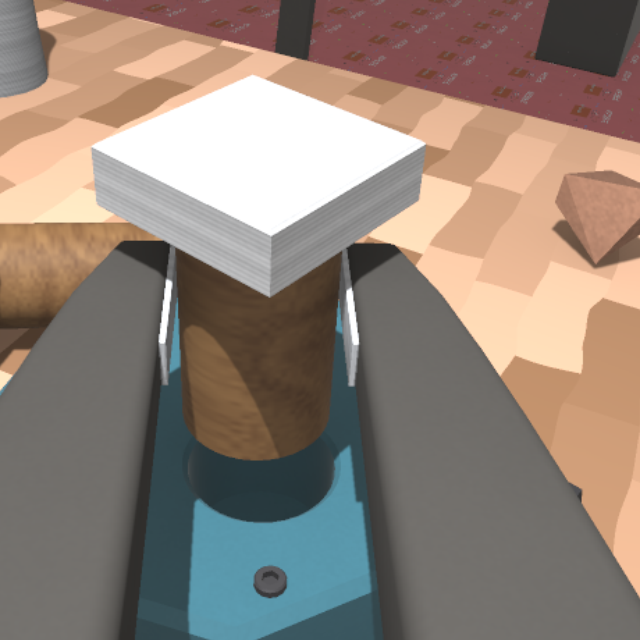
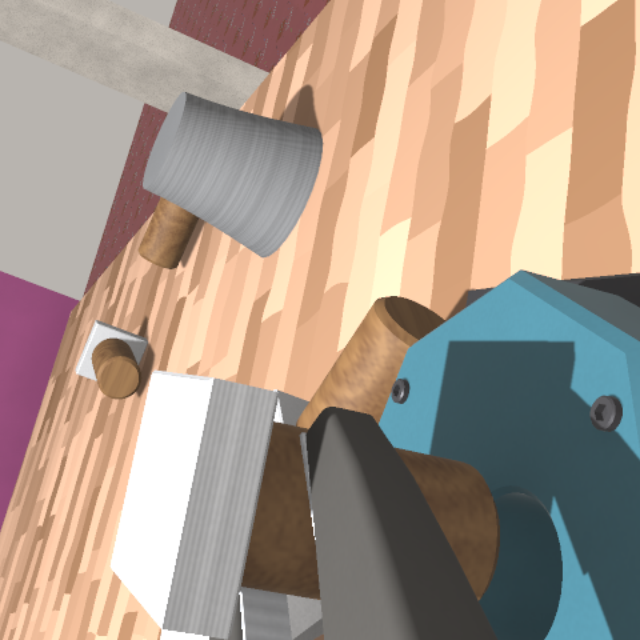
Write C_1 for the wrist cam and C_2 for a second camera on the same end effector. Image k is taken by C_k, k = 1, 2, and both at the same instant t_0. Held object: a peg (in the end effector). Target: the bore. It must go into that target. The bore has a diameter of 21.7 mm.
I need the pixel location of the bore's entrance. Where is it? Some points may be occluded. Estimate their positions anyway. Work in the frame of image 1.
x=261, y=461
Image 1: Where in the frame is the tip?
x=256, y=415
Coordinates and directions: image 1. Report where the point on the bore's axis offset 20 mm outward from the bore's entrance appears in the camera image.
x=264, y=357
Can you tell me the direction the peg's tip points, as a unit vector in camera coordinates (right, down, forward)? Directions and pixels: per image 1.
[-0.03, 0.79, 0.61]
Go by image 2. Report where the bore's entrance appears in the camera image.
x=504, y=572
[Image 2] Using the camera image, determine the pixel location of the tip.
x=459, y=541
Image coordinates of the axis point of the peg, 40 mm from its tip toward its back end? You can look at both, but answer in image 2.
x=187, y=488
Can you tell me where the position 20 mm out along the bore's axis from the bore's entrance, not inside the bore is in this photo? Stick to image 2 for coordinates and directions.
x=372, y=548
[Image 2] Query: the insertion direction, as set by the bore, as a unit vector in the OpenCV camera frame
[0.94, 0.23, 0.23]
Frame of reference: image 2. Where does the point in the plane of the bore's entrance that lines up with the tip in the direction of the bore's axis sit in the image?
x=493, y=547
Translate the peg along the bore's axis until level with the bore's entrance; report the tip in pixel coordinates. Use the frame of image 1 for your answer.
x=255, y=441
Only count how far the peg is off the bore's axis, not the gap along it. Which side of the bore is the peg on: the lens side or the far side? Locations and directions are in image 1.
the far side
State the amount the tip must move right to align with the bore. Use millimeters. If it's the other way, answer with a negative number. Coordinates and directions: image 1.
0.9
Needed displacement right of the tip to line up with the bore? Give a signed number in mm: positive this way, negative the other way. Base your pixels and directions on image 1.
0.9
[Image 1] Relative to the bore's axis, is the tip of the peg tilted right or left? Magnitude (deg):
0°
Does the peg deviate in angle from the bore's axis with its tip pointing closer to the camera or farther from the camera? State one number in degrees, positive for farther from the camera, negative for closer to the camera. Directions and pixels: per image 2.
0
